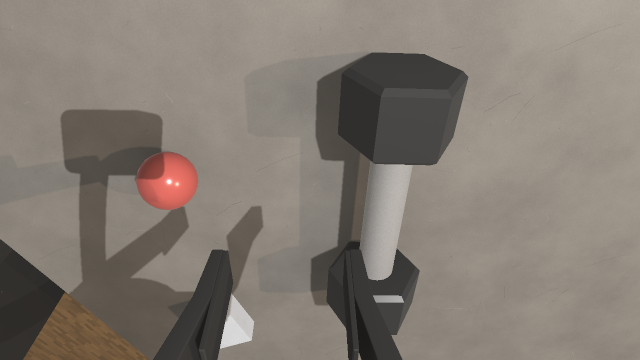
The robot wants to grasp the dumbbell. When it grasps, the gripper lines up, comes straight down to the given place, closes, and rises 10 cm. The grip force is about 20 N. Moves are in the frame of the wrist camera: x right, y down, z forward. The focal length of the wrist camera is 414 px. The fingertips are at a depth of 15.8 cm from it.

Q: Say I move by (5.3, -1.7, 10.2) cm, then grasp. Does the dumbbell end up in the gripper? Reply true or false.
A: true

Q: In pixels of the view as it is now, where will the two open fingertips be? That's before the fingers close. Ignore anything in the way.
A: (349, 205) and (418, 205)

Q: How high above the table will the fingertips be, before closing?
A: 2.4 cm

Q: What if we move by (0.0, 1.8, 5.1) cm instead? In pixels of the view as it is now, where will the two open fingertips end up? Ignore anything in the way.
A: (252, 281) and (337, 281)

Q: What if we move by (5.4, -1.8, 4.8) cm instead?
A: (360, 209) and (446, 209)

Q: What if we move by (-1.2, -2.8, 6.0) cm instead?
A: (232, 189) and (314, 190)

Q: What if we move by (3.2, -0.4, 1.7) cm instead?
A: (314, 247) and (415, 247)
